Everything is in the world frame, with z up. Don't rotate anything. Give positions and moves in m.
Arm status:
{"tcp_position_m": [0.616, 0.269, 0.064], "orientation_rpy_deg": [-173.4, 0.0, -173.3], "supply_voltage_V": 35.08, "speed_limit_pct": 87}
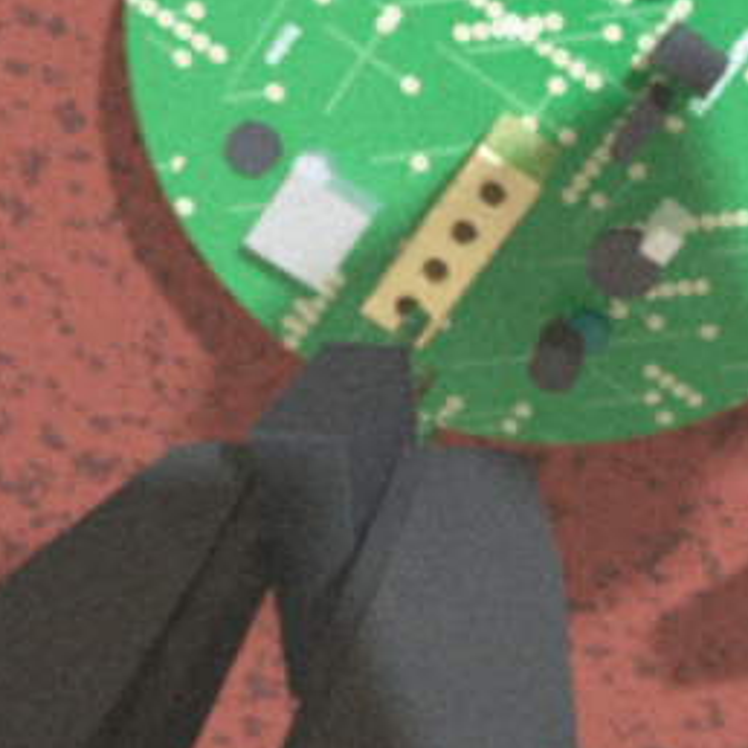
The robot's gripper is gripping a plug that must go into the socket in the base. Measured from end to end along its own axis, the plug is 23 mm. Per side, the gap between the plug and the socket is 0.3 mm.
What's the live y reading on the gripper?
0.269

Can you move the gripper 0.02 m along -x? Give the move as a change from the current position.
[-0.020, 0.000, 0.000]
